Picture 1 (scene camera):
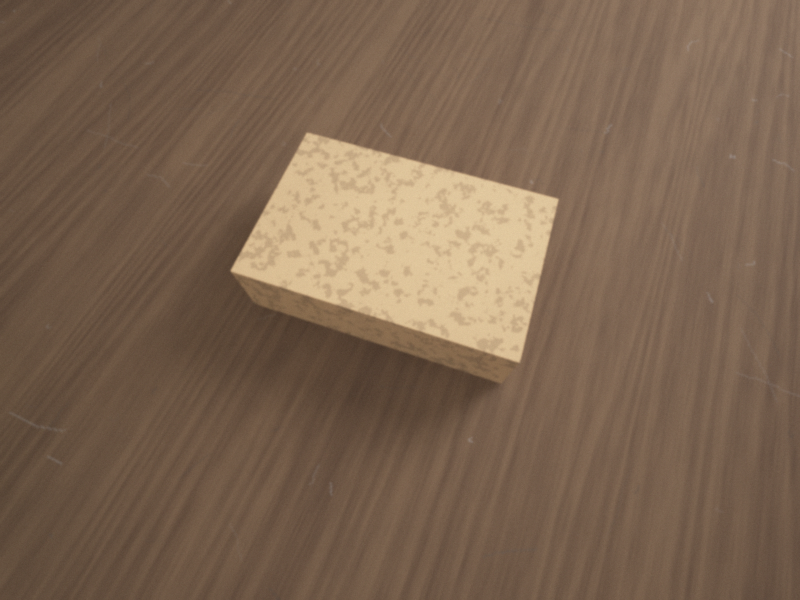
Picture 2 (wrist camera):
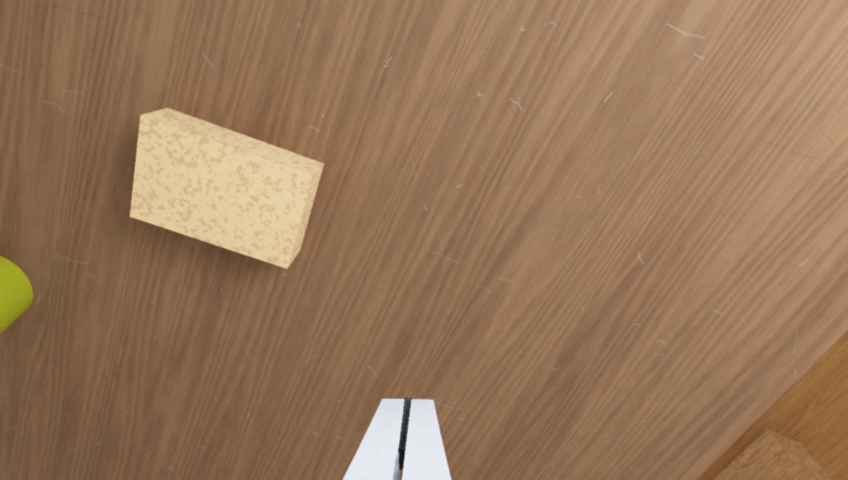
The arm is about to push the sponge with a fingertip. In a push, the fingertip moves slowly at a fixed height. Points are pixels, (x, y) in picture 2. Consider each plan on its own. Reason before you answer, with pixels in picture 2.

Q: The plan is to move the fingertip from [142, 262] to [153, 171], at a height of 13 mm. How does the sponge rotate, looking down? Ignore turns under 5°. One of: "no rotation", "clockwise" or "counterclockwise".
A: Center of mass: [228, 189]
Looking along the push, its line passes 51 mm left of the center of mass.
Pushing on the left turns it clockwise.
Answer: clockwise

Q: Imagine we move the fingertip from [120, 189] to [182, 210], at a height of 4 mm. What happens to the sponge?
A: Center of mass: [228, 189]
Looking along the push, its line passes 33 mm right of the center of mass.
Pushing on the right turns it counterclockwise.
Answer: It slides, and turns counterclockwise by about 15° (seen from above).

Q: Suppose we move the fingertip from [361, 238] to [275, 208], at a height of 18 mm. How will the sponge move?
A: Center of mass: [228, 189]
Looking along the push, its line passes 1 mm left of the center of mass.
That leaves almost no lever to turn it.
Answer: It slides along with almost no turn.

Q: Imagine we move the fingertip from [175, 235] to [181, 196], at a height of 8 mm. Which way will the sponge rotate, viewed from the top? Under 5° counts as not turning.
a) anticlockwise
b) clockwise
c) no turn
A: Center of mass: [228, 189]
Looking along the push, its line passes 33 mm left of the center of mass.
Pushing on the left turns it clockwise.
Answer: b

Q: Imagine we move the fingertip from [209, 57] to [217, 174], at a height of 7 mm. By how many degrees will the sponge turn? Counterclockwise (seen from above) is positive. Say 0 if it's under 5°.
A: Center of mass: [228, 189]
Looking along the push, its line passes 10 mm right of the center of mass.
Pushing on the right turns it counterclockwise.
Answer: 22
